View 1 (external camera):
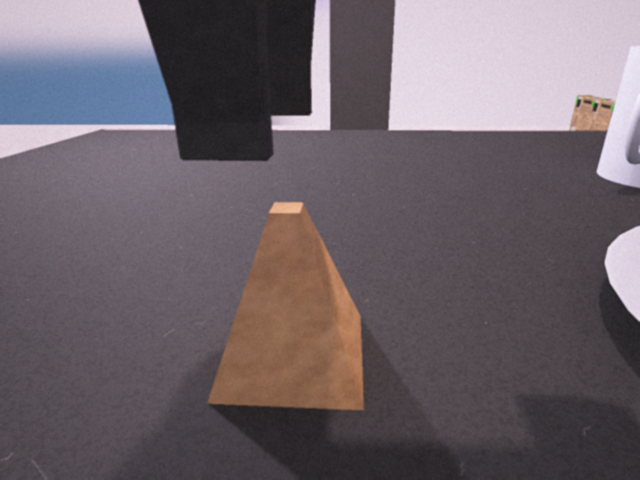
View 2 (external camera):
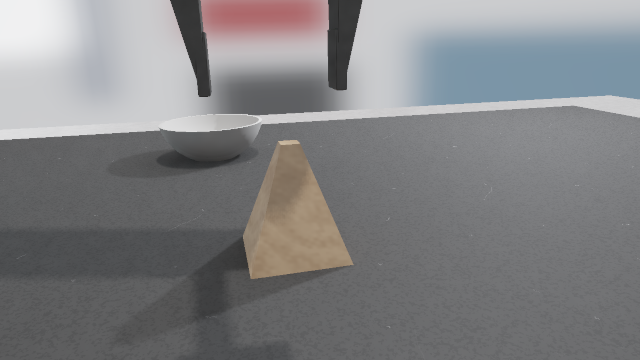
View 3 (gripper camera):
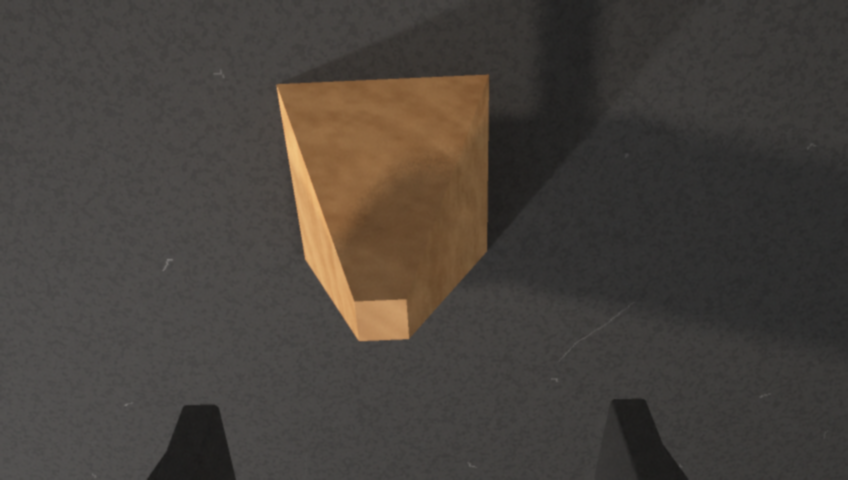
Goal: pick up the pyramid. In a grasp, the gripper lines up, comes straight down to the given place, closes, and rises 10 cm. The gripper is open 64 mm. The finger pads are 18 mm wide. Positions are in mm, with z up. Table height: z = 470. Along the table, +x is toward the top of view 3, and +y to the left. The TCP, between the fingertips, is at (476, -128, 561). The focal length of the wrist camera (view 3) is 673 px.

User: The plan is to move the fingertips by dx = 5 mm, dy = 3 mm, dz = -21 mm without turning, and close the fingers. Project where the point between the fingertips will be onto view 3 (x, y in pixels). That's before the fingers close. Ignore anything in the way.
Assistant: (398, 338)

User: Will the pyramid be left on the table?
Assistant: Yes

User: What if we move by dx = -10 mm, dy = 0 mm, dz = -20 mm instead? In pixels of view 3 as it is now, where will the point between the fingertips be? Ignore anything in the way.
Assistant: (415, 399)

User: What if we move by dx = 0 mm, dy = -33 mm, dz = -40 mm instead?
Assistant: (561, 297)

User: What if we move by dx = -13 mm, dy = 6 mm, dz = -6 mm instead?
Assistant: (386, 465)

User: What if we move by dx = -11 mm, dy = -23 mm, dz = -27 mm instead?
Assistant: (521, 375)

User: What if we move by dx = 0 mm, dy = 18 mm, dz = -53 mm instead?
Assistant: (336, 265)

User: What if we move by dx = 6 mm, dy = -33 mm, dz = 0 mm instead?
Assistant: (614, 415)
